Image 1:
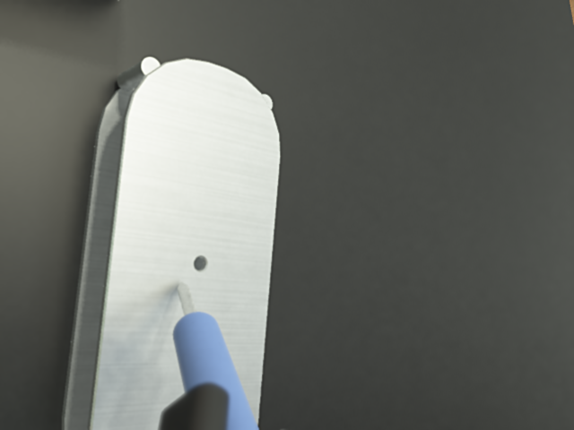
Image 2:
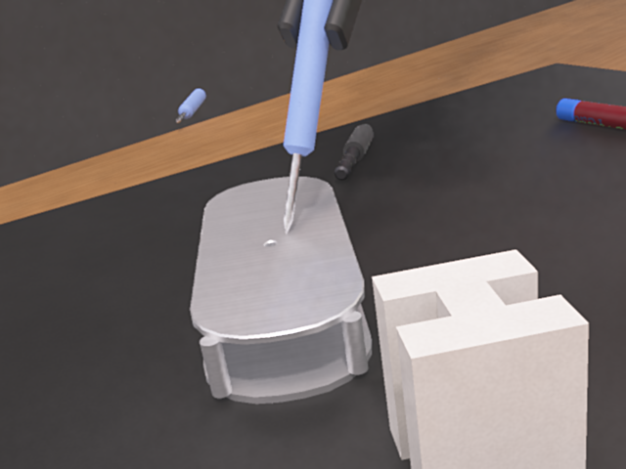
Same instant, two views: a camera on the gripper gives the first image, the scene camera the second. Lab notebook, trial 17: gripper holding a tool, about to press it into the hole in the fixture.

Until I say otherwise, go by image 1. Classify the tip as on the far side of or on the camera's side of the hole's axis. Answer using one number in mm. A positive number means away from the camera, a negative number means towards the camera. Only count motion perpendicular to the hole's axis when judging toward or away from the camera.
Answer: -5.1

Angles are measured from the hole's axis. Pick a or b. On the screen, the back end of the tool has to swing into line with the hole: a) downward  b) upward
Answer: b

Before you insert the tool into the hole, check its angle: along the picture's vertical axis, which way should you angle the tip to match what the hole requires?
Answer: Down

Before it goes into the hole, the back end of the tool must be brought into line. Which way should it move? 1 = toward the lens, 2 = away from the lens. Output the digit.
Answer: 2

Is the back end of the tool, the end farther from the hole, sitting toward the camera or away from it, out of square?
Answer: Toward the camera
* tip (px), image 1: [181, 282]
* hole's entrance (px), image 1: [200, 263]
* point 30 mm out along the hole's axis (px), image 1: [272, 266]
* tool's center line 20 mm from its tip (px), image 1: [191, 318]
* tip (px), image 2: [286, 233]
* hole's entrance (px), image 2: [270, 243]
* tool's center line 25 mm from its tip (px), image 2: [297, 152]
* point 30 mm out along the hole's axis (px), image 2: [253, 148]
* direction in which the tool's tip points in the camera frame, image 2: [-0.14, 0.99, 0.01]
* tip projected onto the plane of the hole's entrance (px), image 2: [286, 234]
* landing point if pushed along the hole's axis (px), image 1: [180, 282]

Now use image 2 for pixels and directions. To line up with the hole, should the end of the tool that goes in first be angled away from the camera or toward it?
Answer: away

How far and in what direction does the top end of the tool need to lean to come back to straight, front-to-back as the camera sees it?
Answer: 21.9° toward the camera
